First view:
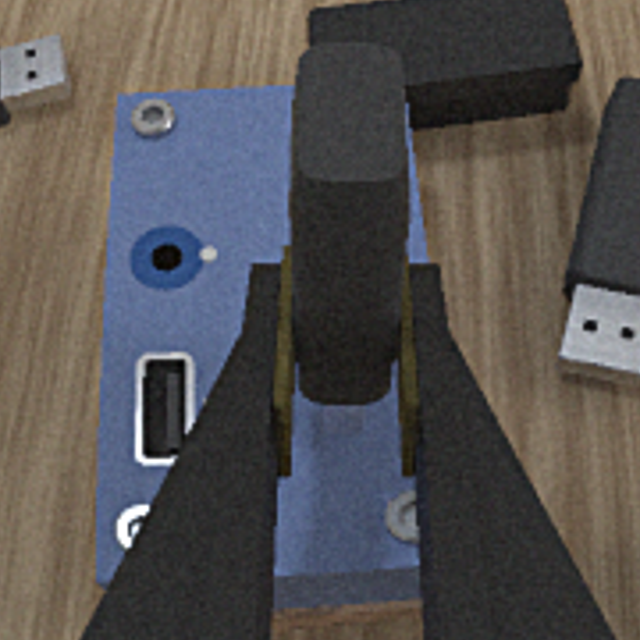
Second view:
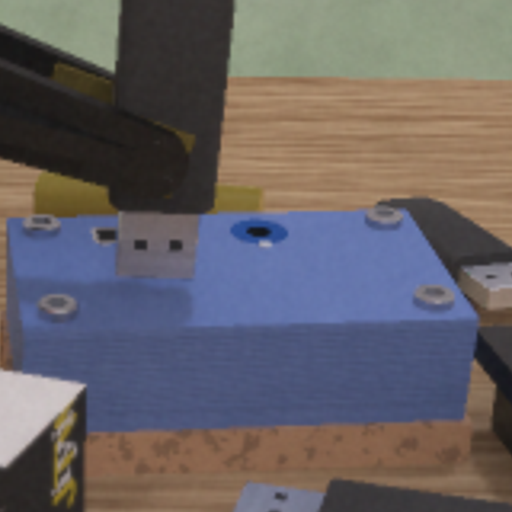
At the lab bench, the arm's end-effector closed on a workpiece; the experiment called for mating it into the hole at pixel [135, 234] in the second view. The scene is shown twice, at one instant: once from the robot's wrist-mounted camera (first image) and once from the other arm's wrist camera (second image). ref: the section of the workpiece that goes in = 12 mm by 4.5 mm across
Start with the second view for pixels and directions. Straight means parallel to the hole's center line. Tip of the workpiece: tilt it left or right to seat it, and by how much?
Right by 2°

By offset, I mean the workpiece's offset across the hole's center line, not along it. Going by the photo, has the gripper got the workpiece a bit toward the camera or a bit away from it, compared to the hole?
A bit toward the camera, 21 mm.

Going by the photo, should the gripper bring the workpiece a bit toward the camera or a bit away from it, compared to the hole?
A bit away from the camera, 21 mm.

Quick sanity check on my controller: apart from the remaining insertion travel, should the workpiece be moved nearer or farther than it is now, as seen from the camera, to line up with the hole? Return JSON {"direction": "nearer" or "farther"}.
{"direction": "farther"}

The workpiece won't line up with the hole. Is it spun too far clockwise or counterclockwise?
It's spun 4° too far clockwise.

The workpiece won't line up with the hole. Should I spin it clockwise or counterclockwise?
Spin it 4° counterclockwise.

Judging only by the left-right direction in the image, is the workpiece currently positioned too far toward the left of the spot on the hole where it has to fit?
No

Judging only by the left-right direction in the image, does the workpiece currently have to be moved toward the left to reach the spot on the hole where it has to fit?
Yes
